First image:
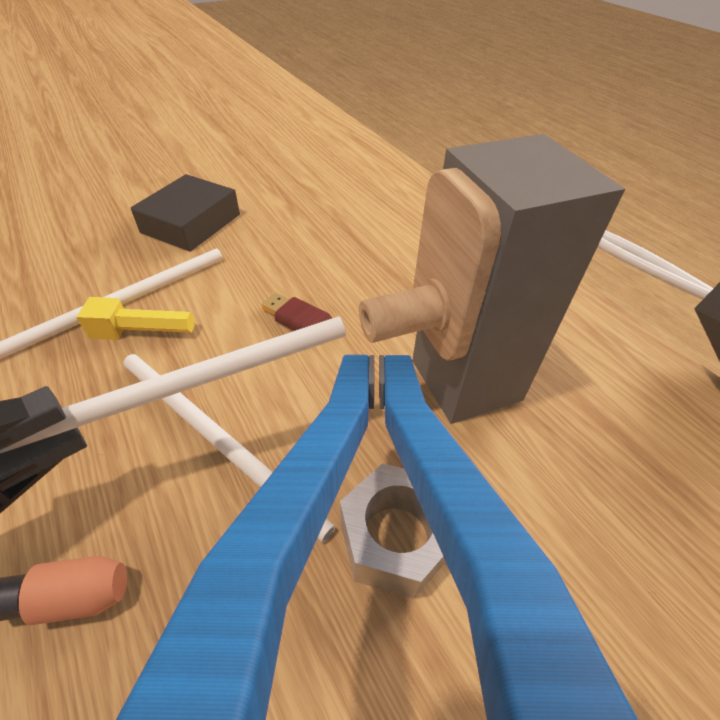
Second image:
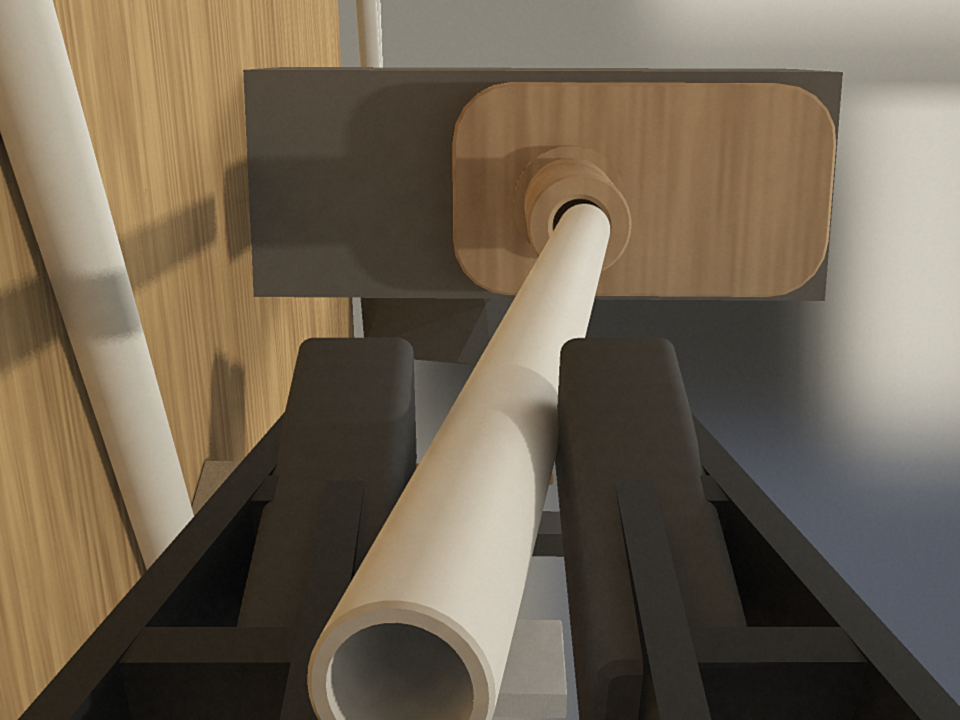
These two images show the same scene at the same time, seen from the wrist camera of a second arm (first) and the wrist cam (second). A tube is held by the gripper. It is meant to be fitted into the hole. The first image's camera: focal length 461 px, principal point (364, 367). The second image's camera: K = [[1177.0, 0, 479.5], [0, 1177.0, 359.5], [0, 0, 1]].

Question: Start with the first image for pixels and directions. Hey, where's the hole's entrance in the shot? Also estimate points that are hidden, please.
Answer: (366, 322)
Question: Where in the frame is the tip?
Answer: (342, 326)
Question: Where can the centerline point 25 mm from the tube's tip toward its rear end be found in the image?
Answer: (277, 348)
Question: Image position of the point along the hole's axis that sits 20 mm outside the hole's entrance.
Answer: (314, 334)
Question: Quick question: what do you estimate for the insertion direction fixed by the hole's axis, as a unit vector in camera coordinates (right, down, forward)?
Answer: [0.93, -0.26, 0.26]
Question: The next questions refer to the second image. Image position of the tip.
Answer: (584, 229)
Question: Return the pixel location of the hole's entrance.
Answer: (579, 226)
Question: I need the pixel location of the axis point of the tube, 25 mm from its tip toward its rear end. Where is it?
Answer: (573, 256)
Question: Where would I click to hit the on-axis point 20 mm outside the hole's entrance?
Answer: (588, 246)
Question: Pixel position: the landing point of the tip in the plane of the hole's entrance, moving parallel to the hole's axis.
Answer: (580, 221)
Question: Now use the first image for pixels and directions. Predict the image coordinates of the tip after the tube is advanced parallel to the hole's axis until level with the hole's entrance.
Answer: (365, 320)
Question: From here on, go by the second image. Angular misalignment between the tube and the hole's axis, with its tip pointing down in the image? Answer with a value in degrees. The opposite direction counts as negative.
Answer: 0.5
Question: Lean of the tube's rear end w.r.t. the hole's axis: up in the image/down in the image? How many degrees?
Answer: 0.5° up
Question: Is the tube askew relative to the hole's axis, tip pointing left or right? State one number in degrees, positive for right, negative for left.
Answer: 7.0
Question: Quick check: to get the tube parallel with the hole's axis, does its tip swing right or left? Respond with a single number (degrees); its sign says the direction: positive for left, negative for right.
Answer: 7.0
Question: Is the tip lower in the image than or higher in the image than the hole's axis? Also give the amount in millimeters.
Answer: 1 mm higher
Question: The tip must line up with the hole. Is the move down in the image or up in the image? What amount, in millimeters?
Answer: 1 mm down
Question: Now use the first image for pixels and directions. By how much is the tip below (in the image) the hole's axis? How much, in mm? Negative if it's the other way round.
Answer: -1
